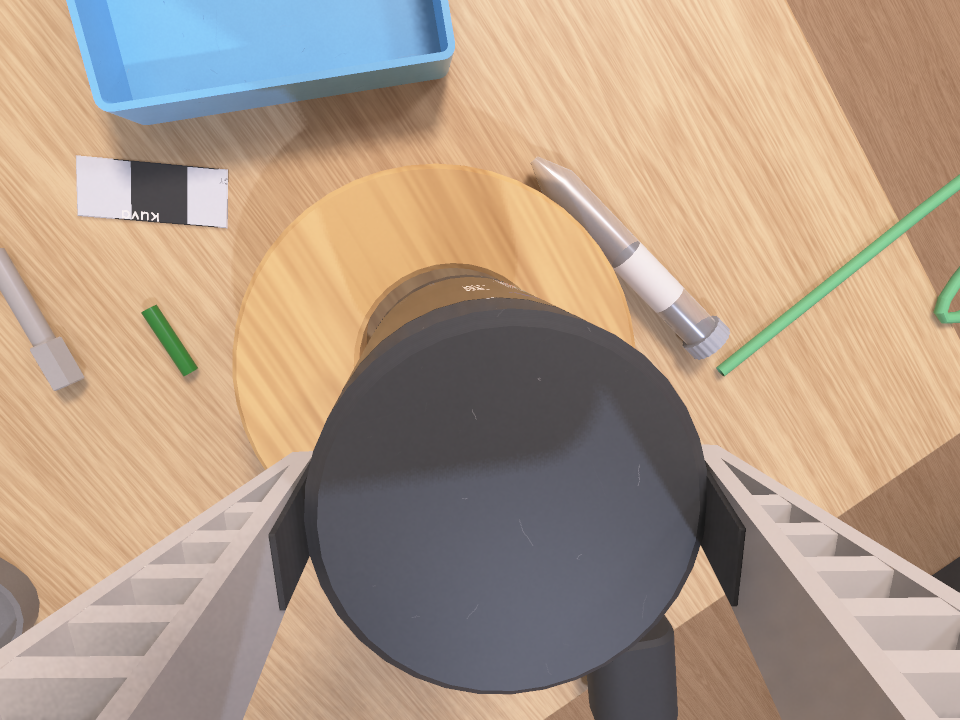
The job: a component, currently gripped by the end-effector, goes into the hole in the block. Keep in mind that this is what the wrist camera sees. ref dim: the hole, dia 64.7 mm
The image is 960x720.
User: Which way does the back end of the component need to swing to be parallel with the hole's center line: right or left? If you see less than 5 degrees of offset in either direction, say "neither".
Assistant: neither
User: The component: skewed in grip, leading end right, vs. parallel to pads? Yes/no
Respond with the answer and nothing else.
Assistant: No
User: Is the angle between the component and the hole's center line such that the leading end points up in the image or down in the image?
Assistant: Down
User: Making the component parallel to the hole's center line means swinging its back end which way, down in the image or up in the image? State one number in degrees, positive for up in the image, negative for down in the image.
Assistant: -2
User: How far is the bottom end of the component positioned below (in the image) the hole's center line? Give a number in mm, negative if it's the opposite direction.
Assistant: -5.9
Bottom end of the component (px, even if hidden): [466, 375]
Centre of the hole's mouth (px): [454, 362]
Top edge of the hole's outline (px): [453, 268]
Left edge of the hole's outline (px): [359, 365]
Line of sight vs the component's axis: 12 degrees
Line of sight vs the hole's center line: 12 degrees
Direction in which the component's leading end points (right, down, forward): [-0.08, -0.17, 0.98]
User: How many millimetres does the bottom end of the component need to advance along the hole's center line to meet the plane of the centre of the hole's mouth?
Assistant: Unclear when looking along the axis: about 26 to 50 mm. A side view would help.
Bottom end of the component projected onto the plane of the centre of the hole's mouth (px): [454, 345]
